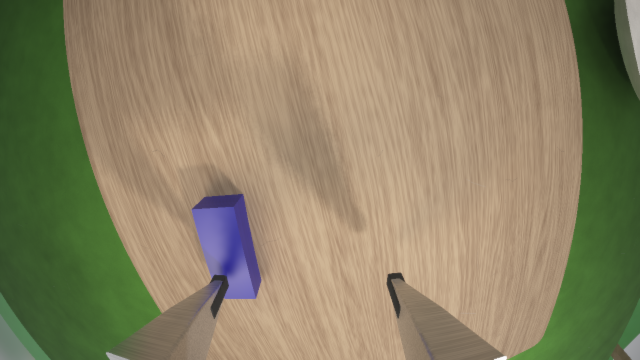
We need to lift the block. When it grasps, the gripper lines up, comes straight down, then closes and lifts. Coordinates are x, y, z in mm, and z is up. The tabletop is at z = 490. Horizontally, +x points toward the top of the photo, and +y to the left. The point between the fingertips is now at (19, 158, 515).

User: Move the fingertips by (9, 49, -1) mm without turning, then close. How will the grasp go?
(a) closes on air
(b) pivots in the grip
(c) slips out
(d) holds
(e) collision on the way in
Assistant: a

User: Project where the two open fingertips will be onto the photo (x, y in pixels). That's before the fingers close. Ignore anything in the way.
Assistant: (154, 259) and (299, 266)
